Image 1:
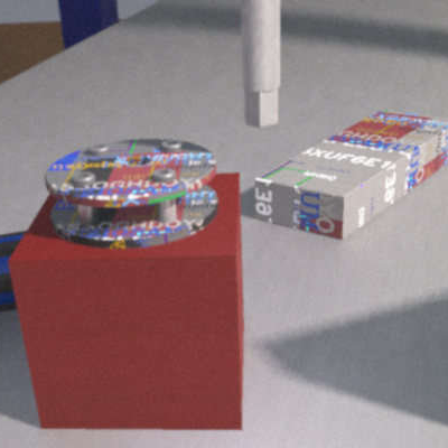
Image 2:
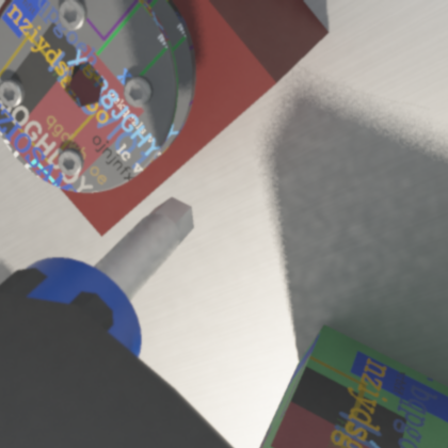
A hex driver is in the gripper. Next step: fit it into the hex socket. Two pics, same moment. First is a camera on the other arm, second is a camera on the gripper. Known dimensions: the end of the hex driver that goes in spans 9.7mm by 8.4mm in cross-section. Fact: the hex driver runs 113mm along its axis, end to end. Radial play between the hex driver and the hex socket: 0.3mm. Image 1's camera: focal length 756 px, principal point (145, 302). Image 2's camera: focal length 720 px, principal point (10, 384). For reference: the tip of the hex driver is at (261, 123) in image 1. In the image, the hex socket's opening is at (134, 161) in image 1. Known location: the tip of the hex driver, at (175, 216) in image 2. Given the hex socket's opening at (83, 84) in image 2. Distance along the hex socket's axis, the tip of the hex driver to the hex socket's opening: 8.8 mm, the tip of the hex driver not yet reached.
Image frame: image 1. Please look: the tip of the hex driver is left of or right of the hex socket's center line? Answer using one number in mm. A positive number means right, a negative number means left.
35.5

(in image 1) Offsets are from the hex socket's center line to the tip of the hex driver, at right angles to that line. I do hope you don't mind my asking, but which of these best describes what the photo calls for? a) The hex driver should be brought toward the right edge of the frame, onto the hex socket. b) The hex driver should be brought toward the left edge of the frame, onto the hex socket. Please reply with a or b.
b

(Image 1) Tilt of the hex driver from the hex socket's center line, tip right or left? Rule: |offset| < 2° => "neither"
neither

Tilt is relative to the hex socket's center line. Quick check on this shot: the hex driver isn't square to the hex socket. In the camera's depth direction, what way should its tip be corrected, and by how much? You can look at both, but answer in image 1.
Toward the camera, 2°

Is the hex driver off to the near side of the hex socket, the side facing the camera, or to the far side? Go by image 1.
near

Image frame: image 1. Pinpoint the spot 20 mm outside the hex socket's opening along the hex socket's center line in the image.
(127, 89)

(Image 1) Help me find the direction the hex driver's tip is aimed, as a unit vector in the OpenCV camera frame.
[0.09, 0.85, 0.52]

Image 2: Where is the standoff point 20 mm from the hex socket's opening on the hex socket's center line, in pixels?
(41, 108)

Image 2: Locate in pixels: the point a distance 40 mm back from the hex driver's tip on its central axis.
(94, 302)

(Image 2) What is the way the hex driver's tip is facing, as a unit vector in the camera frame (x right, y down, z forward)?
[0.52, -0.55, 0.65]

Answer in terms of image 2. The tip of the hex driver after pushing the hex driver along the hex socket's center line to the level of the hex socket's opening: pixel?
(189, 202)

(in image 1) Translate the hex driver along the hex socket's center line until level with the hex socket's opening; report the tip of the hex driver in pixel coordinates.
(262, 154)

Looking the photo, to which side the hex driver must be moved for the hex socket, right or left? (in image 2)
Left
